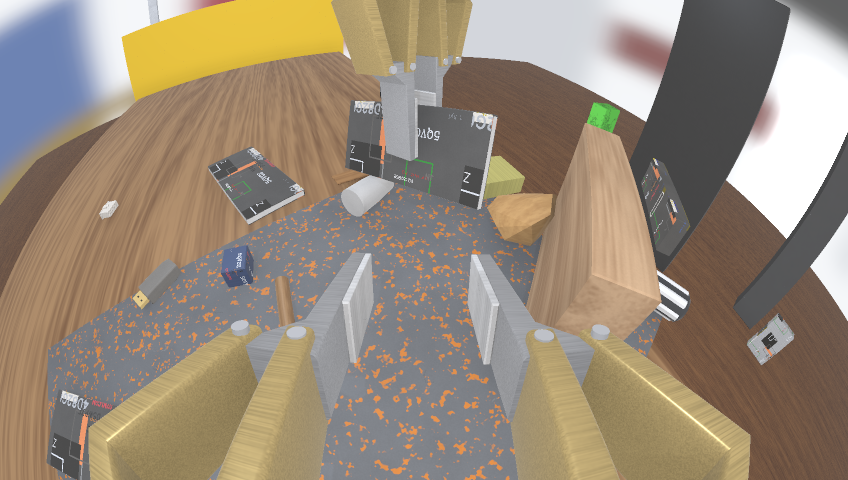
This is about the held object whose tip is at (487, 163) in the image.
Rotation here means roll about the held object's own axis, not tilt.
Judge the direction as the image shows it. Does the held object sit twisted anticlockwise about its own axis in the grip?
no

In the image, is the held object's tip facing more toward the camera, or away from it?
toward

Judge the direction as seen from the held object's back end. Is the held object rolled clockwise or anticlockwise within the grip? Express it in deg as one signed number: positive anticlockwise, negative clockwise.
17.8
